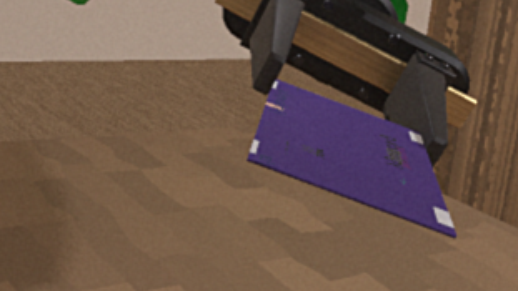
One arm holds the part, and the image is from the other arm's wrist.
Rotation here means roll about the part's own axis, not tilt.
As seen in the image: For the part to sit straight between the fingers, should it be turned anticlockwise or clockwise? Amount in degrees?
7° clockwise
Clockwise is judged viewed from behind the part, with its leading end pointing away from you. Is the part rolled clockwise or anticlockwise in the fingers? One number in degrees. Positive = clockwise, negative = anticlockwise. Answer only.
7
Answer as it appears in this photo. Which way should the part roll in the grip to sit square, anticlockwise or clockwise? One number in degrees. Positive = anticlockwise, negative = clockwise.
-7
